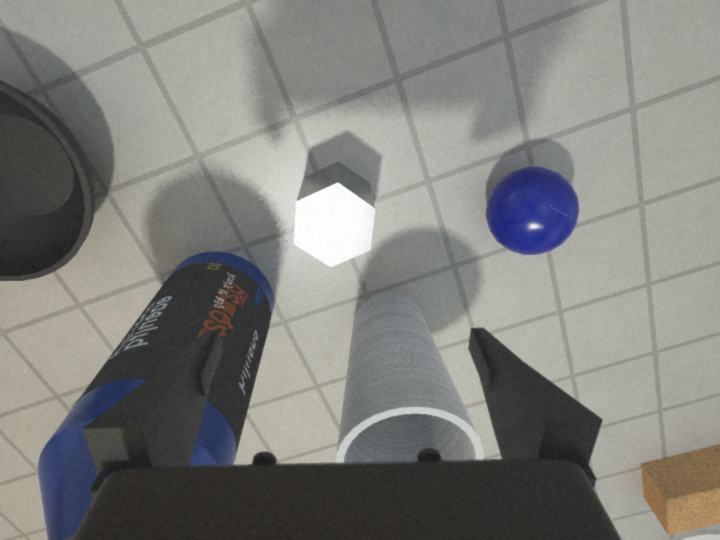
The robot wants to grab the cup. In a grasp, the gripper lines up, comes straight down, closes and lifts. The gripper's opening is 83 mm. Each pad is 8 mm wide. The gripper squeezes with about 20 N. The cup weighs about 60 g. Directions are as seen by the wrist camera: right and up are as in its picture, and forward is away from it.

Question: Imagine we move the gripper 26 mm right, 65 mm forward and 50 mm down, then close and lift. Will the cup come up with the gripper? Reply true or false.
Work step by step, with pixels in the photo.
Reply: Open fingertips: [317, 425] and [492, 422]
Their height above the table: 85 mm
Way in: clear.
The fingers overlap it by 24 mm from their tips.
Width at the pads: 62 mm
Once gripped, the pads press on it about 5° from head-on.
Weight: about 60 g
Center of mass: [396, 379], 1 mm horizontally from the middle of where it's gripped
The pads can hold that.
Answer: true
